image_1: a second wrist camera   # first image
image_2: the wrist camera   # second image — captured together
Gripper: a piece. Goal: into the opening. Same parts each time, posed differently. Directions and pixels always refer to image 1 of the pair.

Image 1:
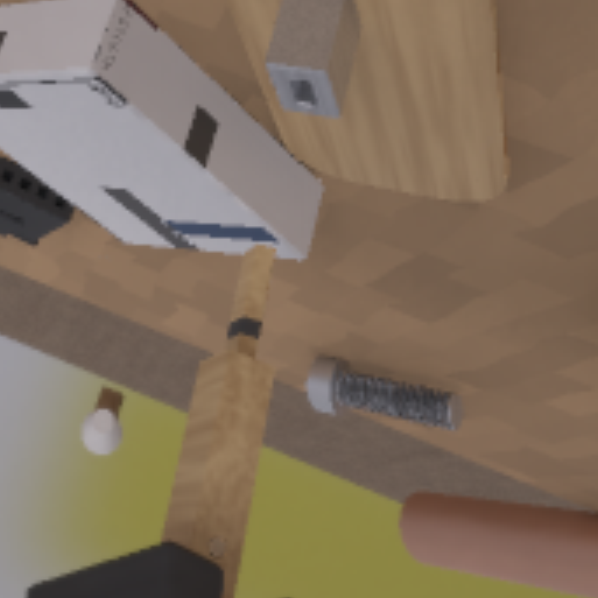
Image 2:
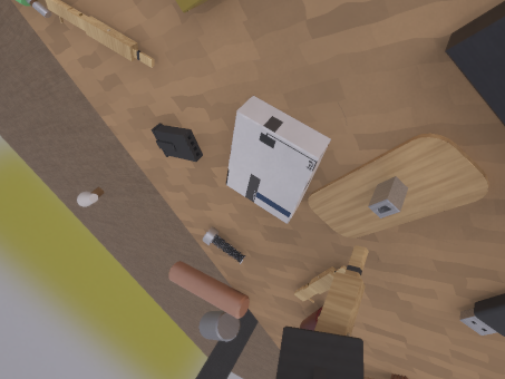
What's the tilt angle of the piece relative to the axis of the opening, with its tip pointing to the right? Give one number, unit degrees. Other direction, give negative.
-3.0
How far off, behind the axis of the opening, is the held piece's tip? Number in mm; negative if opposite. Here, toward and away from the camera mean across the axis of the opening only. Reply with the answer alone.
3.1
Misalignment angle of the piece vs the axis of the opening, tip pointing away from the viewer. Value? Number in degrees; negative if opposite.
0.9
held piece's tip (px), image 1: [259, 250]

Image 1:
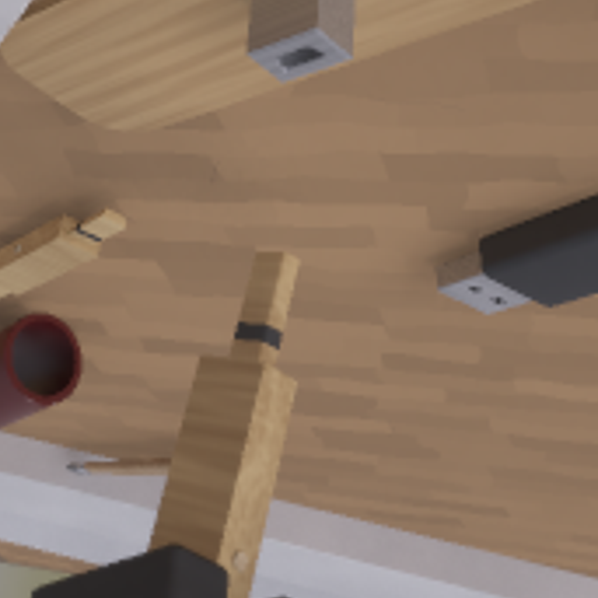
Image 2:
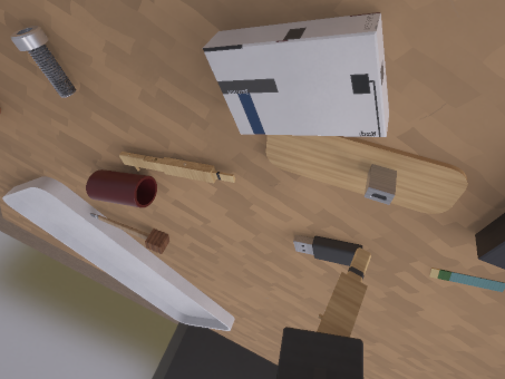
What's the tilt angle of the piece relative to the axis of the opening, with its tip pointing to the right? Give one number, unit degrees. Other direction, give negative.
9.7
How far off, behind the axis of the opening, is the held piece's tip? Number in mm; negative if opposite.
2.5
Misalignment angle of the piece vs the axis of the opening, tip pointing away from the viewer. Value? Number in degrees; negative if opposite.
-6.5
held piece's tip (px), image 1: [275, 255]

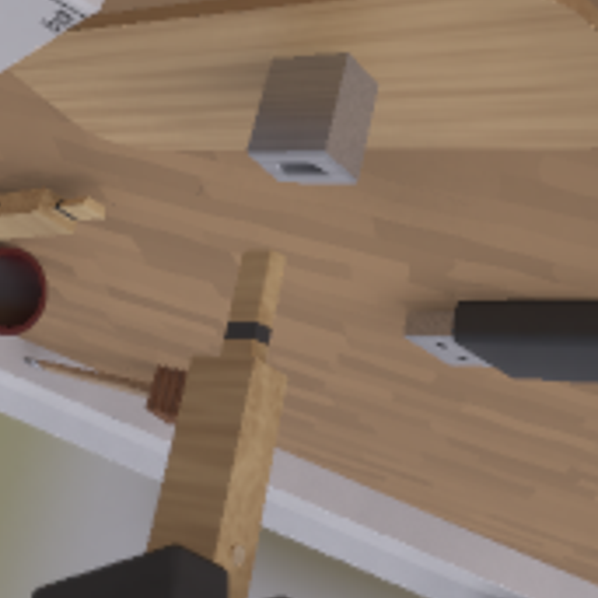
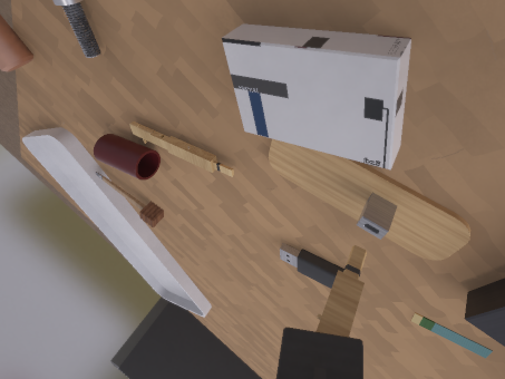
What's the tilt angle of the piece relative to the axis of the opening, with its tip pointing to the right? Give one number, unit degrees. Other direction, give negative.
-2.3
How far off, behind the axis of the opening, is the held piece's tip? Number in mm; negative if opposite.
0.1
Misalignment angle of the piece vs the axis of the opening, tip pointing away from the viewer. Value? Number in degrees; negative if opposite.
2.0
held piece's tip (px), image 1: [262, 253]

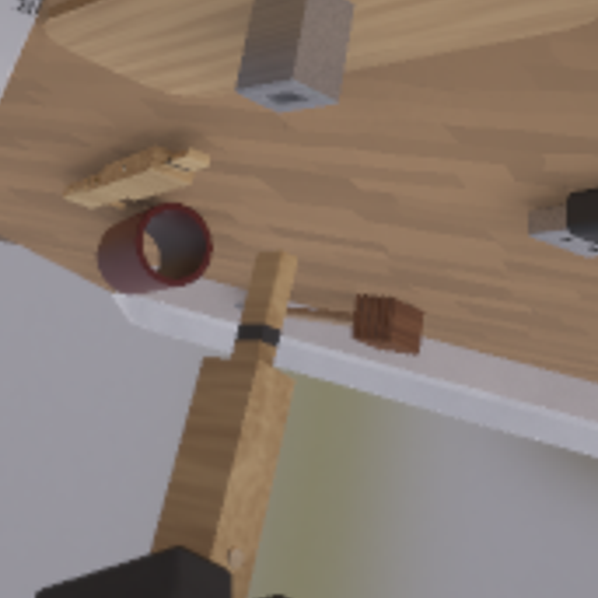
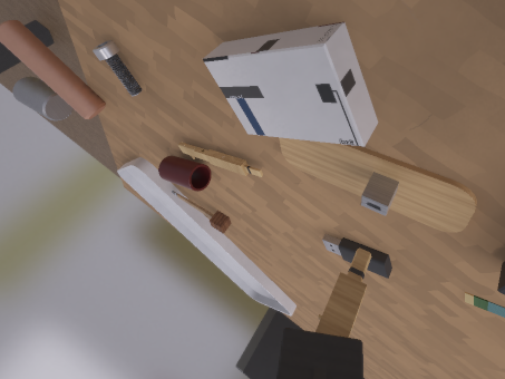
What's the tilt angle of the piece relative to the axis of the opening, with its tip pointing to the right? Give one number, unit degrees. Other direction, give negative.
3.7
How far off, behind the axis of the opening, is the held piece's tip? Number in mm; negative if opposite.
-3.3
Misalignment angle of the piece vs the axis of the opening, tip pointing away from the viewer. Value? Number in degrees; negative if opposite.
7.5
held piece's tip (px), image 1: [275, 255]

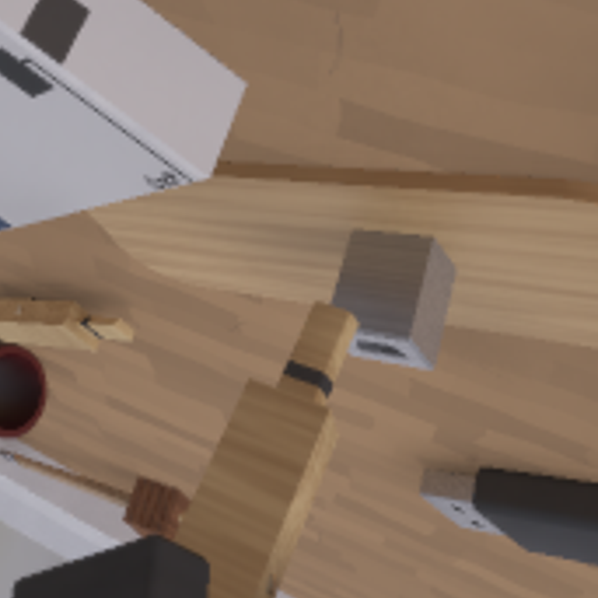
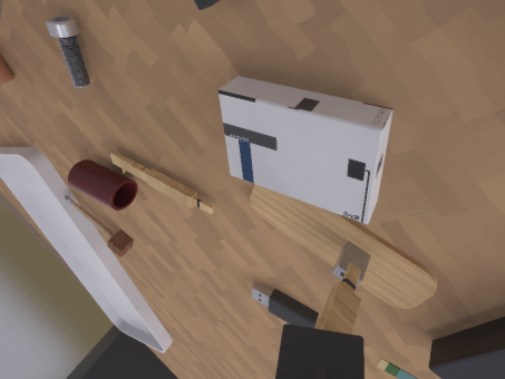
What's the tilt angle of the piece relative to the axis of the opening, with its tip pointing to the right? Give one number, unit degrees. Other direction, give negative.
6.0
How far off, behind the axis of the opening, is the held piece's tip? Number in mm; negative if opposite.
-8.3
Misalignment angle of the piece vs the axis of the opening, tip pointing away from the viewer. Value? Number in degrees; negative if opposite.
8.0
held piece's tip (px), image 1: [334, 311]
